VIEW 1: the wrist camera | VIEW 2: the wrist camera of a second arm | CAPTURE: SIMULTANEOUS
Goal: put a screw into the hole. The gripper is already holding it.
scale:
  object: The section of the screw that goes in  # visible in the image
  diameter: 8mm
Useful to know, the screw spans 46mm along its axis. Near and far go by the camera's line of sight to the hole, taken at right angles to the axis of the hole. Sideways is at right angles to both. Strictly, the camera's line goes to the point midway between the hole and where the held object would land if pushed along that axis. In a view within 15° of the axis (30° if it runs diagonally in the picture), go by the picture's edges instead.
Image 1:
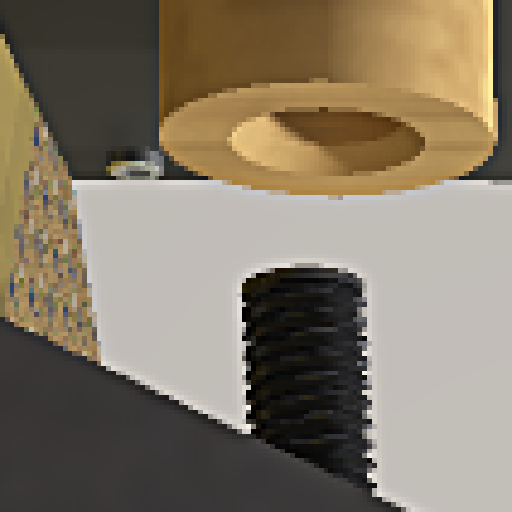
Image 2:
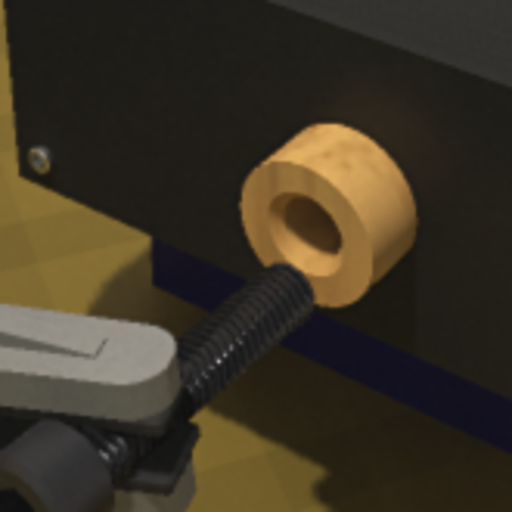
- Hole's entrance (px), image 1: (328, 143)
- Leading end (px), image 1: (302, 284)
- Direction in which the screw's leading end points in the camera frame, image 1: [-0.06, -0.99, 0.11]
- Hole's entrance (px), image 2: (305, 234)
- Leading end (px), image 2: (290, 289)
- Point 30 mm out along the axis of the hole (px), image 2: (146, 373)
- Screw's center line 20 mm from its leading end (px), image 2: (182, 379)
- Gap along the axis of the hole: 7.7 mm
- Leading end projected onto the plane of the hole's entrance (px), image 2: (328, 256)
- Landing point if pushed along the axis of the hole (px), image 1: (301, 162)
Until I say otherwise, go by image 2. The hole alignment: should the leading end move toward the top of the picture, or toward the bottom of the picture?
Up
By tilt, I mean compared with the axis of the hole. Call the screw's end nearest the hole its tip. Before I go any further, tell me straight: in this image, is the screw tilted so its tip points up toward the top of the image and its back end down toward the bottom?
No
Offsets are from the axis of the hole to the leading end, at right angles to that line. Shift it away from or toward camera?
Away
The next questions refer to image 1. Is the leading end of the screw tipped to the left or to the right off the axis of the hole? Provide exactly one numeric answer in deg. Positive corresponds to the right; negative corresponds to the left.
-2
